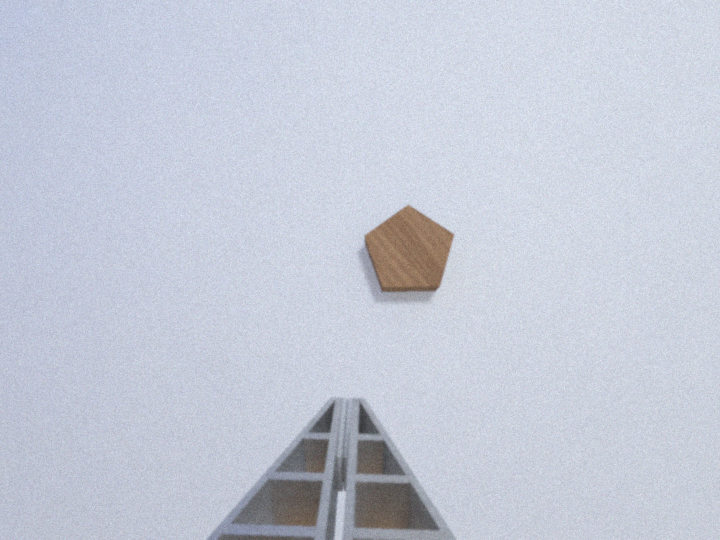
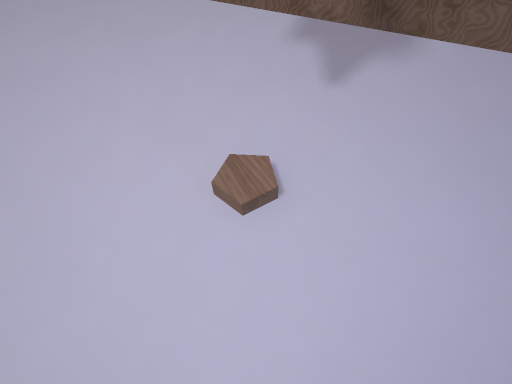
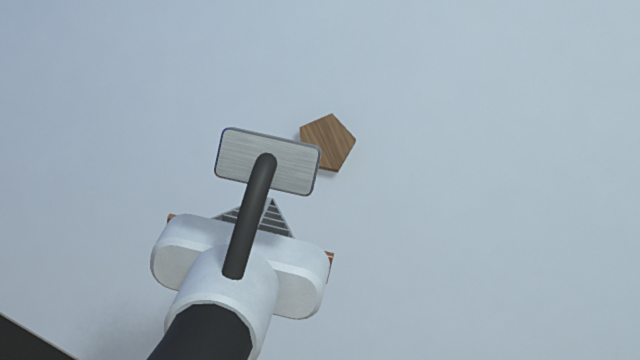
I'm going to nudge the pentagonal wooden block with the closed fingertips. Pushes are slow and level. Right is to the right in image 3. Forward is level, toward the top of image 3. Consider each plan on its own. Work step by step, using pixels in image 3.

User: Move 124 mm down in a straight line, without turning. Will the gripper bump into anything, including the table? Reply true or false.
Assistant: Path of the gripper's tip: (267, 203) to (274, 222)
Height above the table: 119 mm to -5 mm
After 117 mm, a finger hits the table at (271, 226).
Answer: true

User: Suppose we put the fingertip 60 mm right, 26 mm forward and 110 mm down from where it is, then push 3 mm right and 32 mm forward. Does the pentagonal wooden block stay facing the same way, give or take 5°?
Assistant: Center of mass: (325, 143)
Path: (339, 192) to (343, 157)
Looking along the push, its line passes 17 mm right of the center of mass.
Pushing on the right turns it counterclockwise.
Answer: No

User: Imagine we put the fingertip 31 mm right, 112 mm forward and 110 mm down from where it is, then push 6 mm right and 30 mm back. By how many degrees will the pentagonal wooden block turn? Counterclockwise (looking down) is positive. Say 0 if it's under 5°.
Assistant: Center of mass: (325, 143)
Path: (308, 100) to (315, 131)
Looking along the push, its line passes 7 mm right of the center of mass.
Pushing on the right turns it counterclockwise.
Answer: 16

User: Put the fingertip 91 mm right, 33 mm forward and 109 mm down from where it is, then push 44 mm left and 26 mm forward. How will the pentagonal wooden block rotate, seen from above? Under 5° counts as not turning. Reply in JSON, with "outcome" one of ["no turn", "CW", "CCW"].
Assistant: Center of mass: (325, 143)
Path: (374, 184) to (325, 157)
Looking along the push, its line passes 11 mm left of the center of mass.
Pushing on the left turns it clockwise.
Answer: {"outcome": "CW"}

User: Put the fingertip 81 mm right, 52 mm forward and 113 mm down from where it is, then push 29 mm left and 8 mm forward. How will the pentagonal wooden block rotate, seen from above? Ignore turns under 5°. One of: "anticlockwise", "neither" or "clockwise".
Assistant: Center of mass: (325, 143)
Path: (362, 165) to (330, 156)
Looking along the push, its line passes 10 mm left of the center of mass.
Pushing on the left turns it clockwise.
Answer: clockwise

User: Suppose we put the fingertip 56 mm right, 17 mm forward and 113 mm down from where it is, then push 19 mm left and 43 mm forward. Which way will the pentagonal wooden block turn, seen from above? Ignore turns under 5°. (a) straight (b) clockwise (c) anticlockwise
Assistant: Center of mass: (325, 143)
Path: (336, 202) to (315, 156)
Looking along the push, its line passes 14 mm left of the center of mass.
Pushing on the left turns it clockwise.
Answer: b

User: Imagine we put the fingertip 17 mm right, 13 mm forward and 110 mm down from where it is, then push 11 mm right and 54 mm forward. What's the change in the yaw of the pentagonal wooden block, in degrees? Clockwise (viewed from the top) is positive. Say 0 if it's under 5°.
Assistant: Center of mass: (325, 143)
Path: (292, 206) to (305, 148)
Looking along the push, its line passes 17 mm left of the center of mass.
Pushing on the left turns it clockwise.
Answer: 21
